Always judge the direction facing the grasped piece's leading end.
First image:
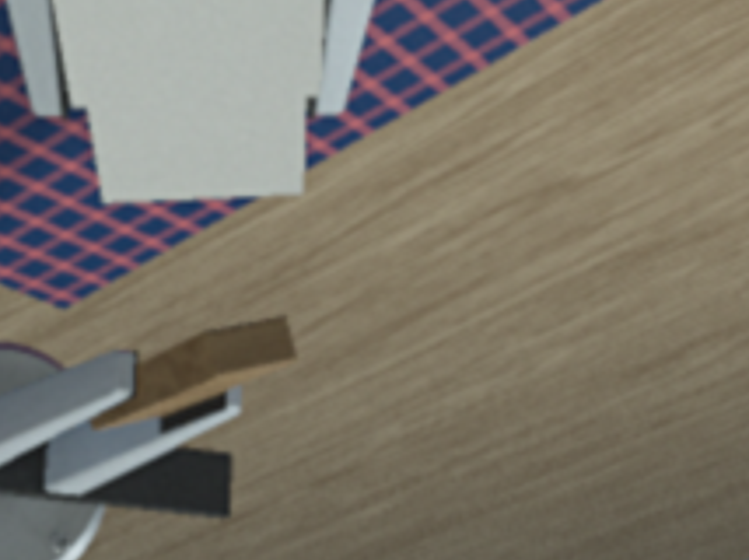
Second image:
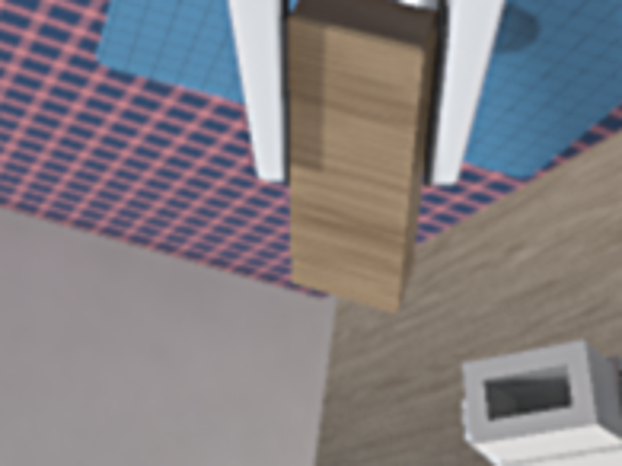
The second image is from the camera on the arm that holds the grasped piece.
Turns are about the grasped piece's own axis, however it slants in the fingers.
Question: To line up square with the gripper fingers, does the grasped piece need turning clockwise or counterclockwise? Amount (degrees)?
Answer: Clockwise, 18.4°
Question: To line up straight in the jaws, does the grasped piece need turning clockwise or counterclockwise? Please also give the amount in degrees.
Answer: Clockwise, 18.4°
